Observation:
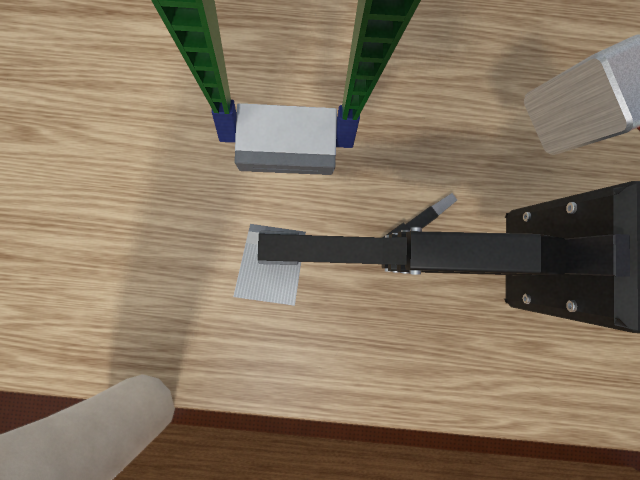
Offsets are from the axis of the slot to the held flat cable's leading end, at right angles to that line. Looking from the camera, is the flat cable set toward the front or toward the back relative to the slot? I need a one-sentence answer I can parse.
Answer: It is set toward the back.
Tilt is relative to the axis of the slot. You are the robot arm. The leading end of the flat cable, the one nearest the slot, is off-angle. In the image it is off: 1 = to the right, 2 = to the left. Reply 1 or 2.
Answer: 1
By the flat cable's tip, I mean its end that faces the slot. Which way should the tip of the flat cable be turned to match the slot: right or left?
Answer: Left
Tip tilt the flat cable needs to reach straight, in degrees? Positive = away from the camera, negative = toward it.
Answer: -26°
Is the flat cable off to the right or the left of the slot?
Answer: It's off to the left.
